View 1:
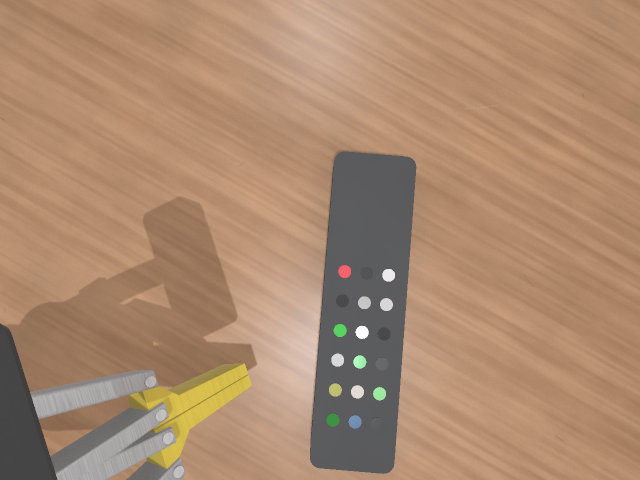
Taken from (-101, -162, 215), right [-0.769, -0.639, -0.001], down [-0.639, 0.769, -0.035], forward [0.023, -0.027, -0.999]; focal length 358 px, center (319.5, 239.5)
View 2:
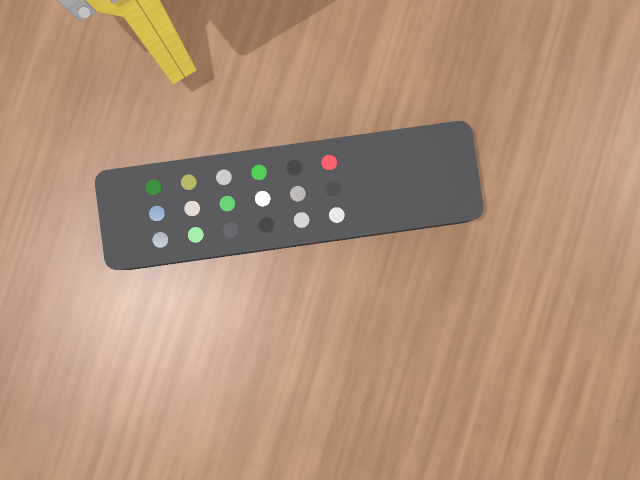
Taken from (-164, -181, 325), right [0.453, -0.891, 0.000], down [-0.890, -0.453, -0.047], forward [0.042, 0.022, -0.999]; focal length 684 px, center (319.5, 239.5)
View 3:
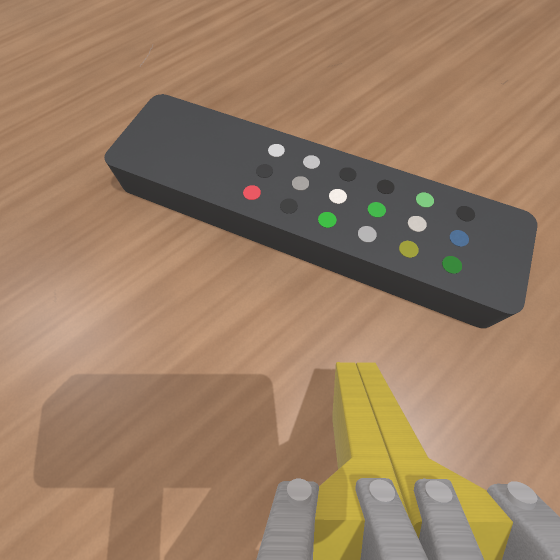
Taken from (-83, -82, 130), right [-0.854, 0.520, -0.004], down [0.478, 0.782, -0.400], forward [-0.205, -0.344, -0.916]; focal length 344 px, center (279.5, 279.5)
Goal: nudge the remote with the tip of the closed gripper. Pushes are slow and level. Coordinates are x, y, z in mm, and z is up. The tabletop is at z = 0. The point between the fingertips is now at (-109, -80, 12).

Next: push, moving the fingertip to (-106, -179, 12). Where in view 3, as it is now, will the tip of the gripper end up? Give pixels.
(208, 187)

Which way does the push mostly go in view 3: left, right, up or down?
up

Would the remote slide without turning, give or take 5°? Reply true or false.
false

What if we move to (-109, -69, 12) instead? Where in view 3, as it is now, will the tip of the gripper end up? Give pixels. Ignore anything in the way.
(373, 422)

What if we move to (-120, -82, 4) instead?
(370, 370)

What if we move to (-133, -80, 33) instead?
(434, 339)

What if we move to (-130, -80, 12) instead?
(403, 358)
